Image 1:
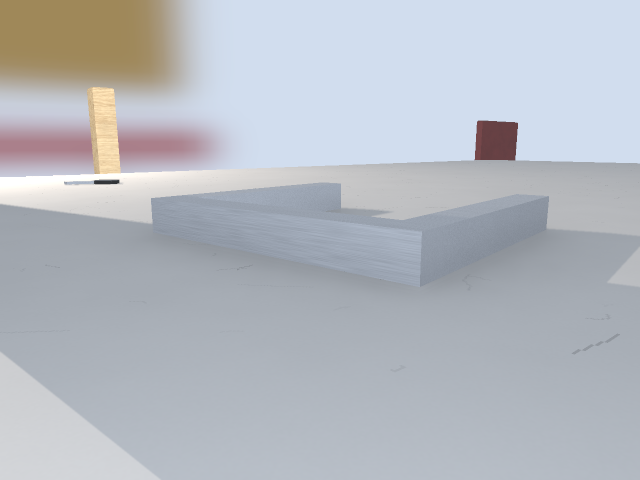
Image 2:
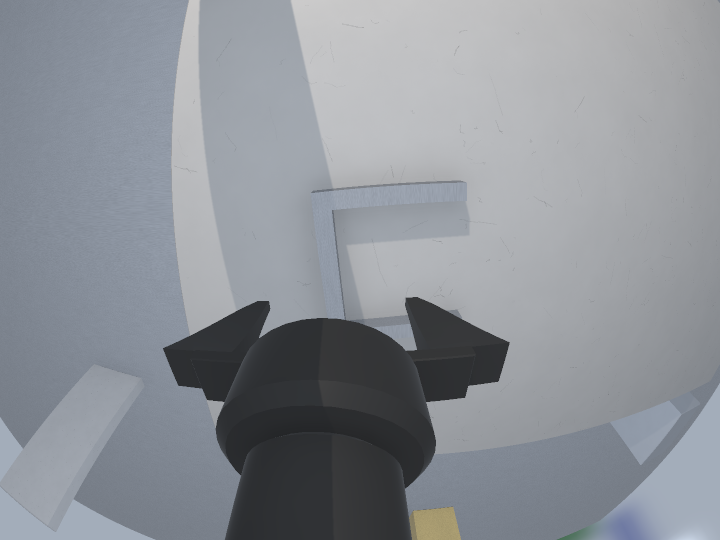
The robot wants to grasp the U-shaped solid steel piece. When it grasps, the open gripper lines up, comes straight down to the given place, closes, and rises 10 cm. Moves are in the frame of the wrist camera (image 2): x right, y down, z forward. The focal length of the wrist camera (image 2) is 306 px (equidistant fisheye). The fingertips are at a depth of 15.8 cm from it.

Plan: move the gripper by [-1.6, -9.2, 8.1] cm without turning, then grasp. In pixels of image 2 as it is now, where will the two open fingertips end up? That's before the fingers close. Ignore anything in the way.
[281, 179] and [369, 176]

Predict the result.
The fingers miss it, and close on air.

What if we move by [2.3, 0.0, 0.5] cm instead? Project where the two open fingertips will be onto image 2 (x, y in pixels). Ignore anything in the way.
[313, 304] and [445, 299]

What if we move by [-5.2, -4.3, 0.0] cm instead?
[187, 227] and [306, 219]

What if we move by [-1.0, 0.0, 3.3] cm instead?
[270, 298] and [382, 296]

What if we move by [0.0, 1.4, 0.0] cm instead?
[270, 329] and [404, 327]
